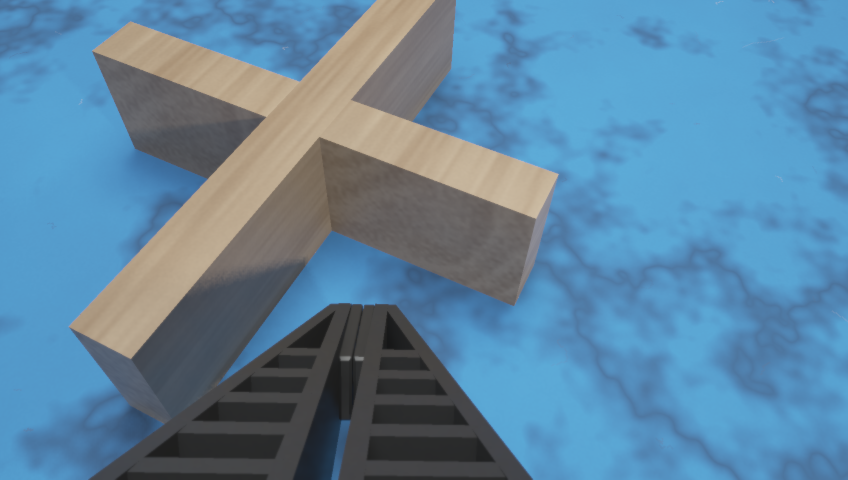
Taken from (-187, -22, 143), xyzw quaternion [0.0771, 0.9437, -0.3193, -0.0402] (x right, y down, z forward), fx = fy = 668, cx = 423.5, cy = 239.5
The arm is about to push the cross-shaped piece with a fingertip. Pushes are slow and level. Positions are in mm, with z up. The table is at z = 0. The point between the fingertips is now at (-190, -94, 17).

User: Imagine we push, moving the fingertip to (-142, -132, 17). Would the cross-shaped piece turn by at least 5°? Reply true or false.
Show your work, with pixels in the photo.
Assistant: The push goes from (363, 331) to (145, 221).
In the photo, it goes mostly left.
The center of mass is at (316, 159).
The push's line passes below the center of mass.
Pushing left, below the center of mass, turns it clockwise.
Answer: true

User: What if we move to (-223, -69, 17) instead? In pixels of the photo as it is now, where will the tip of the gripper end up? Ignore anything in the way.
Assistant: (545, 420)

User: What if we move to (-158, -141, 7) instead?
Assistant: (224, 214)

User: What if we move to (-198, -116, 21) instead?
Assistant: (387, 238)

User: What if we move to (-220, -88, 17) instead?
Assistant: (509, 336)

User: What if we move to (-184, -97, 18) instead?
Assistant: (336, 322)
